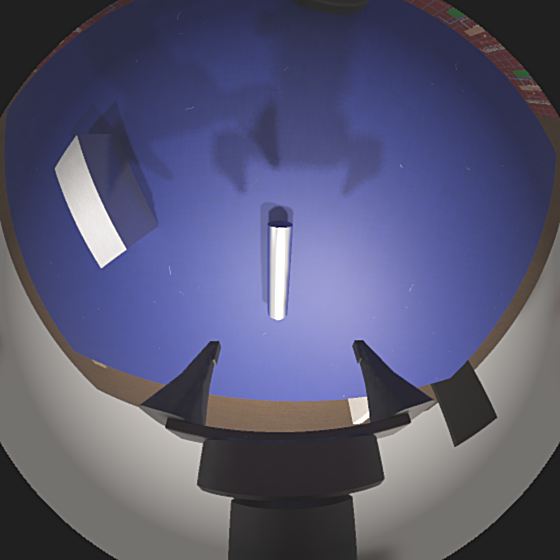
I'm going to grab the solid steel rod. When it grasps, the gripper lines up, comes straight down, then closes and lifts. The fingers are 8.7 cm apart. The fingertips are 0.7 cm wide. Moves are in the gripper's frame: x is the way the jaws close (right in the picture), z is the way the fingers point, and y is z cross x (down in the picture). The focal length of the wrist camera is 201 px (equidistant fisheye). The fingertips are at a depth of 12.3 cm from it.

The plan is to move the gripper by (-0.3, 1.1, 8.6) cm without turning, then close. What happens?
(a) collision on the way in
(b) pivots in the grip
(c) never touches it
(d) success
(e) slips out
c

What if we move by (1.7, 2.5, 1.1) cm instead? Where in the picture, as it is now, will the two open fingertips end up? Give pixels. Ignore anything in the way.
(251, 353) and (360, 350)

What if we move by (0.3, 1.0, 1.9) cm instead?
(231, 332) and (347, 331)

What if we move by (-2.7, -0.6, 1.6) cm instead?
(188, 318) and (312, 321)

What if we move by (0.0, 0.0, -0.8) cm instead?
(217, 353) and (356, 352)
